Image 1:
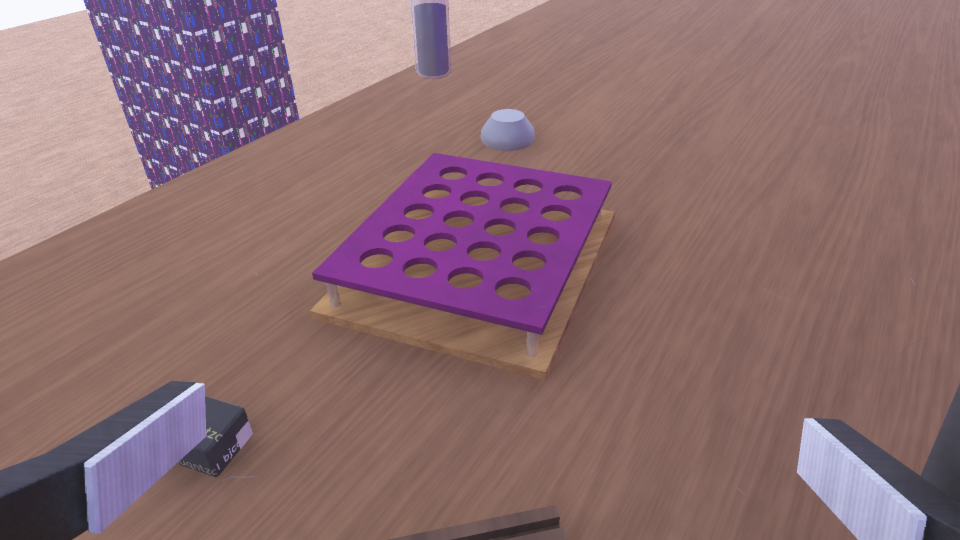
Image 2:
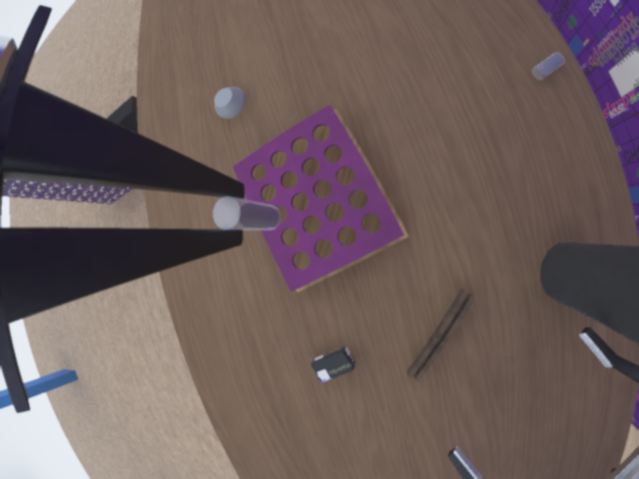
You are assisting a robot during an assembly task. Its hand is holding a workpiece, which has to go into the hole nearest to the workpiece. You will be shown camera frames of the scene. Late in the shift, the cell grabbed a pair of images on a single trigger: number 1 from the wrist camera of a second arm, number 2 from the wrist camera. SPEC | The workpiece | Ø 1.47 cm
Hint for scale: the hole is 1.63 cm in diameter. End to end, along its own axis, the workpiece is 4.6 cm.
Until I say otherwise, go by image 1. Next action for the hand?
Move the workpiece 2.0 mm to the left and 0.7 mm toward the viewer. Then push it straight in.

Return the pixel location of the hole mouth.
(440, 241)

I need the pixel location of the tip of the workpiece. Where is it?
(434, 73)

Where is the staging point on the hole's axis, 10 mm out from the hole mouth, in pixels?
(439, 224)

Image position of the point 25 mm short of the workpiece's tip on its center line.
(430, 10)

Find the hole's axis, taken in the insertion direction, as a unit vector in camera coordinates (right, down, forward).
[0.02, 0.81, 0.59]

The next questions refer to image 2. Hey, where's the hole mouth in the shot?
(311, 224)

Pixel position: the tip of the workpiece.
(270, 217)

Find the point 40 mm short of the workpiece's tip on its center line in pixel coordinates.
(233, 213)

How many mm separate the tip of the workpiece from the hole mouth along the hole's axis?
82.5 mm

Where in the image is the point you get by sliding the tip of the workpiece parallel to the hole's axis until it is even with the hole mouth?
(312, 222)

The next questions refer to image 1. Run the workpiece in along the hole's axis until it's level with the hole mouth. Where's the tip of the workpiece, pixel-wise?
(444, 240)

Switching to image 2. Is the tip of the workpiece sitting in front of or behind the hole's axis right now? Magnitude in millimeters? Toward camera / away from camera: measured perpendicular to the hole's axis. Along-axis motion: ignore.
in front, 0.3 mm
